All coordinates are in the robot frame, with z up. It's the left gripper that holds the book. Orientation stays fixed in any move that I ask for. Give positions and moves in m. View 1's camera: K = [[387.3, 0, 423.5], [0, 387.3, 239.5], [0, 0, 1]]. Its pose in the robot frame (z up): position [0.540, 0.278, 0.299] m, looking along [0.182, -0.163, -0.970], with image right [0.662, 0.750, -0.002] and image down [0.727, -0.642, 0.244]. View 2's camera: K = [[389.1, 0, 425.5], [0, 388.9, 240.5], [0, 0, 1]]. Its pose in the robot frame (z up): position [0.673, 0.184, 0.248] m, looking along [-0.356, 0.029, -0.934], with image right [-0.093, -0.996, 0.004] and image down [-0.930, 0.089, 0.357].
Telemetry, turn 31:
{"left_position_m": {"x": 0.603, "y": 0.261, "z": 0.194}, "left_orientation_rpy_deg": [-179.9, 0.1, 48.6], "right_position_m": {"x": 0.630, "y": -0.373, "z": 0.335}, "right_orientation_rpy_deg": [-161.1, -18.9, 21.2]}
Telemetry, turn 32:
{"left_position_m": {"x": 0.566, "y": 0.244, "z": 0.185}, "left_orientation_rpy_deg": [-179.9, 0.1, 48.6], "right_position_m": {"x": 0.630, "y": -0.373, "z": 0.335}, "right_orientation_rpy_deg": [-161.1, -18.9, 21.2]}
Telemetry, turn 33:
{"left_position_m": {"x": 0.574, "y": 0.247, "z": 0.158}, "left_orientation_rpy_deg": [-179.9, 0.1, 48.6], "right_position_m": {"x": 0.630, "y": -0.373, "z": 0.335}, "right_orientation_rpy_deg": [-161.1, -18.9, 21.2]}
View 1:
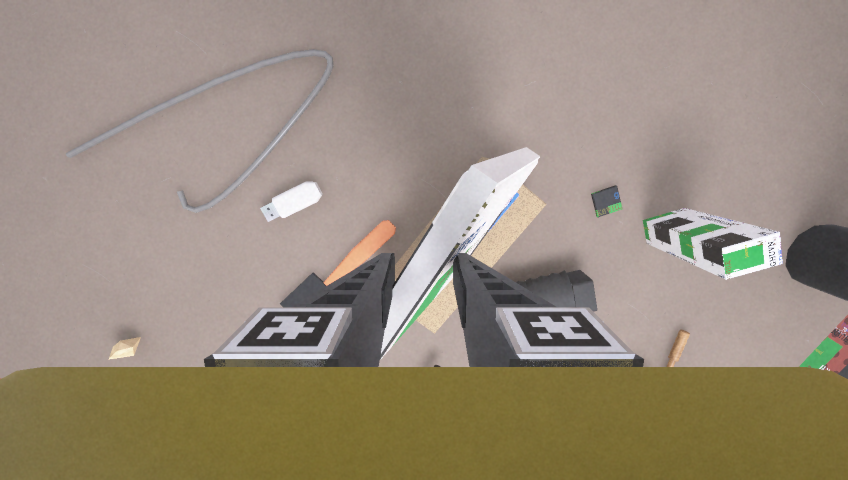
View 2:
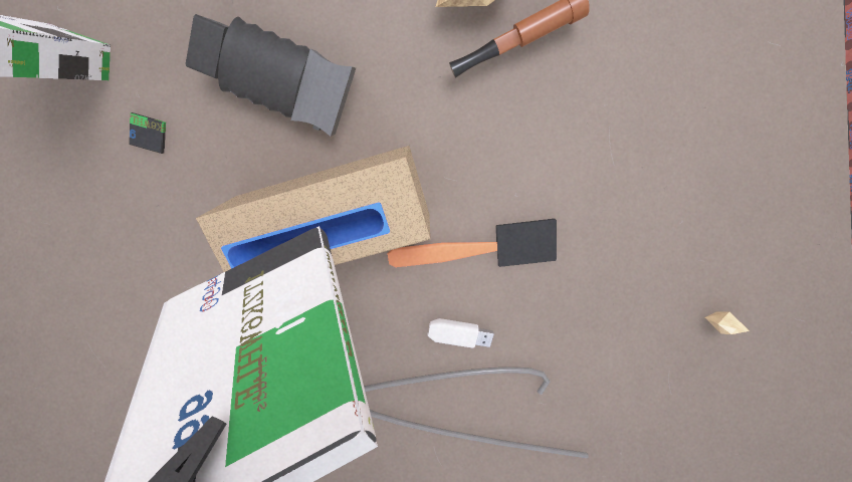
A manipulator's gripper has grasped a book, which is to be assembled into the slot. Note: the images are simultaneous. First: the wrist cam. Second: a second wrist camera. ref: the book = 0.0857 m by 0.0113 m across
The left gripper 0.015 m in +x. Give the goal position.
{"x": 0.589, "y": 0.247, "z": 0.158}
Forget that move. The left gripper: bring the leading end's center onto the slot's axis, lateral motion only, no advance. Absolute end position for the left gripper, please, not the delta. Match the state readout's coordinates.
{"x": 0.581, "y": 0.222, "z": 0.158}
